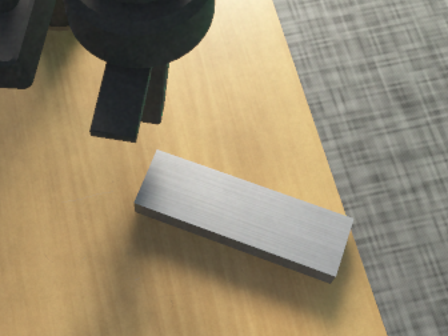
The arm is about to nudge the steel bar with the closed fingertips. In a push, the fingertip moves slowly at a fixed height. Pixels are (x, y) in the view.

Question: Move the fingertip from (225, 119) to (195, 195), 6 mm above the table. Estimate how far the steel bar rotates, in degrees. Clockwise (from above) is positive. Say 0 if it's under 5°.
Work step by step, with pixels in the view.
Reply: In the view, it goes mostly down.
The center of mass is at (241, 215).
The push's line passes left of the center of mass.
Pushing down, left of the center of mass, turns it counterclockwise.
Answer: -19
